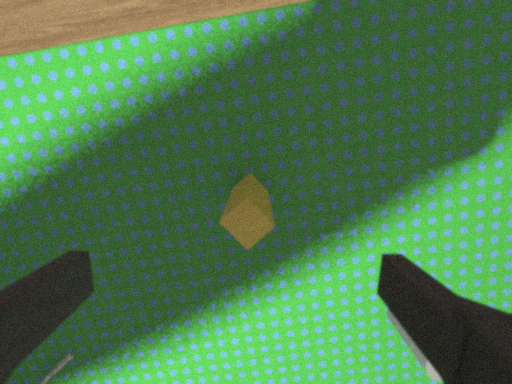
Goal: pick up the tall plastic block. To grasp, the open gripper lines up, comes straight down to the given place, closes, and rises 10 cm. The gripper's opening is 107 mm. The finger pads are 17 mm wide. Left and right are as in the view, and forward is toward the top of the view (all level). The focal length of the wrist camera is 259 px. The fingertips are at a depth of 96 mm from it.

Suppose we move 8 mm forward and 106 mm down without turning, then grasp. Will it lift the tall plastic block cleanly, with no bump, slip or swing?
No.
